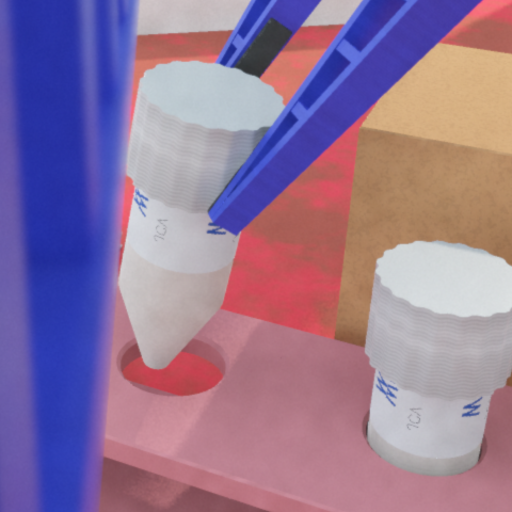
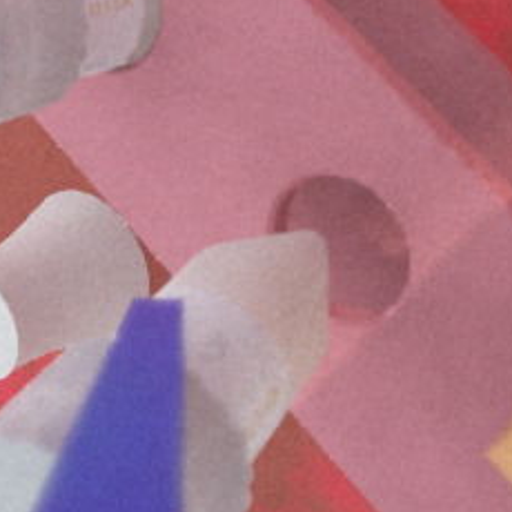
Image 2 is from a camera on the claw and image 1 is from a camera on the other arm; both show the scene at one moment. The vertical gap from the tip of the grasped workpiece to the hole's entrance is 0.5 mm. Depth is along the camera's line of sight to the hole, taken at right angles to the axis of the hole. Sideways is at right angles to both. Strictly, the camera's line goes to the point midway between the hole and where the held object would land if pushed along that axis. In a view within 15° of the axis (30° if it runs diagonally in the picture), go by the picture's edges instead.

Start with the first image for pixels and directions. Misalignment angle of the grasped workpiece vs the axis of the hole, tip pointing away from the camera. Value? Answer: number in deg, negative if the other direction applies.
+5
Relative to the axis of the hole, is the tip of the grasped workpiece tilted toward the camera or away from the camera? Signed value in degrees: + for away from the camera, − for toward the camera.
+5
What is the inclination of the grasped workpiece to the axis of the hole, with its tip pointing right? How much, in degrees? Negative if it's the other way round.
-8
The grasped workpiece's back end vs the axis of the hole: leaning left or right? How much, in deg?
right, 8°
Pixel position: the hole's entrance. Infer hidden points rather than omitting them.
(173, 361)
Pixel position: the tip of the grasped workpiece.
(155, 360)
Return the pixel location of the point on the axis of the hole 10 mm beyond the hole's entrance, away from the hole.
(175, 309)
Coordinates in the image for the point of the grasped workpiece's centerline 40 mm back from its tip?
(201, 150)
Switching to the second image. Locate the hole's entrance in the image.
(335, 251)
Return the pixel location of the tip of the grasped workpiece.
(311, 246)
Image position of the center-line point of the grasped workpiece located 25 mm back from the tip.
(204, 370)
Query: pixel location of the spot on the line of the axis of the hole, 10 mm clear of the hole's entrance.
(289, 283)
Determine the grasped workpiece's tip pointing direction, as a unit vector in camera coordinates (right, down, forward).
[0.47, -0.41, 0.78]
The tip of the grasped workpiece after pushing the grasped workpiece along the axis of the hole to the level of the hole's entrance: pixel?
(313, 244)
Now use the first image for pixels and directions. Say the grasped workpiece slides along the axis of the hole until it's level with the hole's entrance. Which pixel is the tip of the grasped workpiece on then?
(155, 363)
